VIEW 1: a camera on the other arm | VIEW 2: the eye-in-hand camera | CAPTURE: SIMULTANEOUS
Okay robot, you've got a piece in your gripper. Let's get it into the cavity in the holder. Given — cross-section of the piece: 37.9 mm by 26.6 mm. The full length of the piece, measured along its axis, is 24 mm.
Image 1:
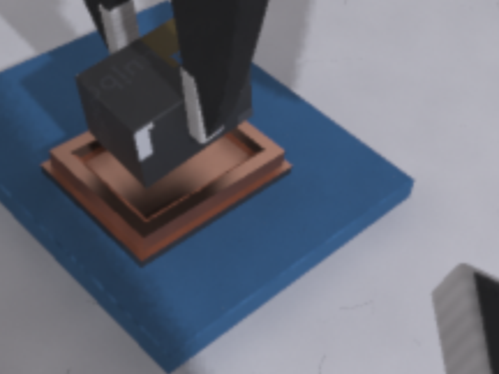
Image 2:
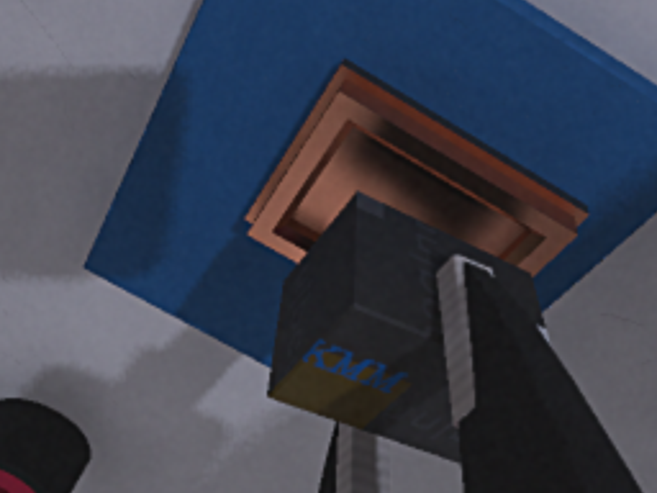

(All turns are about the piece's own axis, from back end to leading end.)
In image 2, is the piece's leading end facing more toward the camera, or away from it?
away
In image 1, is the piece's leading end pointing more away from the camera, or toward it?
away
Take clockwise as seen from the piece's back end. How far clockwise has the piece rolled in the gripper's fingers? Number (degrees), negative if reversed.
2
